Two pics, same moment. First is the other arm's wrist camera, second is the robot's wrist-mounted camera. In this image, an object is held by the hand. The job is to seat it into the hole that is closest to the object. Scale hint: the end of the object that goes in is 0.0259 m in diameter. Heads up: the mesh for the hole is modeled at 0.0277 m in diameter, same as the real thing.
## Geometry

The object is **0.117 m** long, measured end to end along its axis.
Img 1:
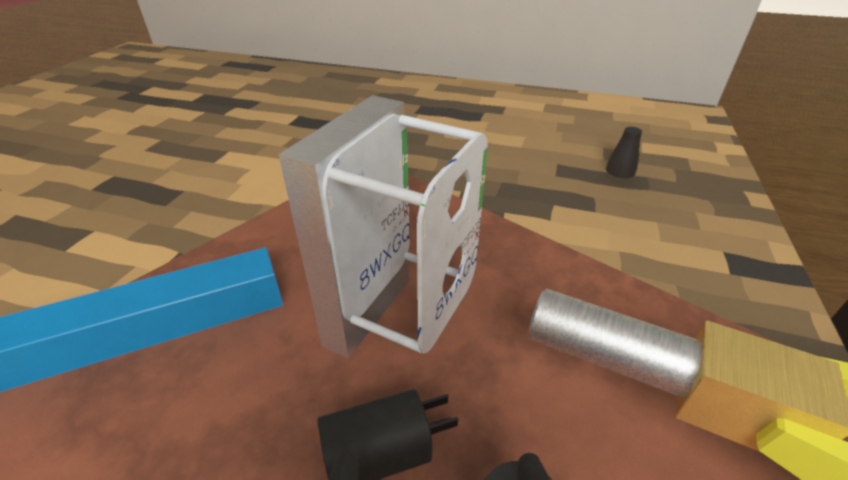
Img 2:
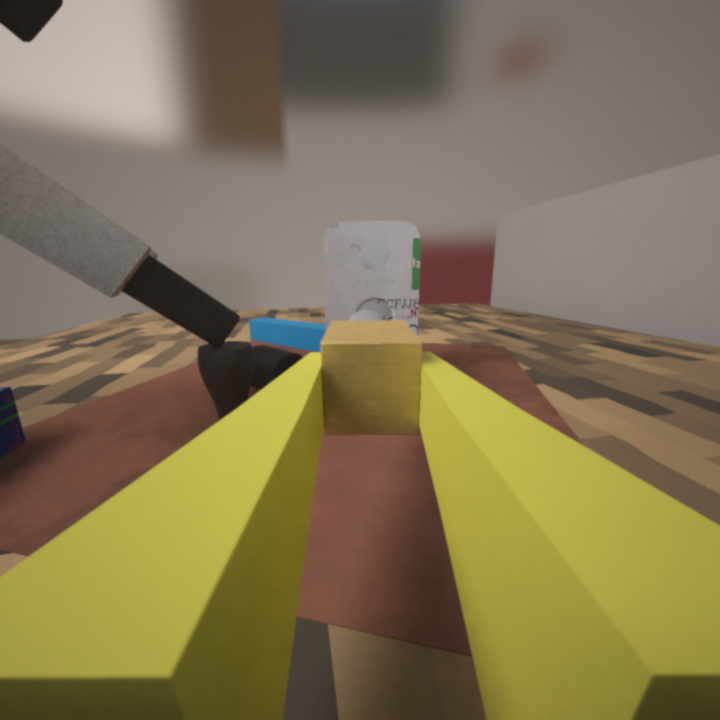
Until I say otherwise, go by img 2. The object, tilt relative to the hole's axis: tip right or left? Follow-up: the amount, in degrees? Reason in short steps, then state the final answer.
Tip at (366, 329)
50 mm back along its center line: (367, 346)
If it were straight, that would be at (367, 346)
The difference has a component of 0.0 px right
At about 1.99 px/mm, that's 0.0 / 1.99 = 0.0 mm
Its back end leans asin(0.0 / 50) = 0° that way
Answer: 0°
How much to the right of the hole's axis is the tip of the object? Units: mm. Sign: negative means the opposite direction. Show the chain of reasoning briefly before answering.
Tip at (366, 329), hole at (375, 318)
Gap along the axis ≈ 46.8 mm
Pushed straight in, it lands at (365, 319)
Its miss has a component of 10.0 px left
Scale that way ≈ 1.29 px/mm
Offset = 10.0 / 1.29 = 7.8 mm
Answer: -7.8
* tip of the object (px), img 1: (535, 312)
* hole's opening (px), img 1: (455, 271)
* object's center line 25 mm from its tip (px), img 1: (587, 331)
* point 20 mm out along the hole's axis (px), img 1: (490, 283)
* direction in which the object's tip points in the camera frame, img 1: [-0.89, -0.29, 0.36]
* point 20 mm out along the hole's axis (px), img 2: (376, 321)
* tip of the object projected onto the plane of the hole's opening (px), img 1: (448, 281)
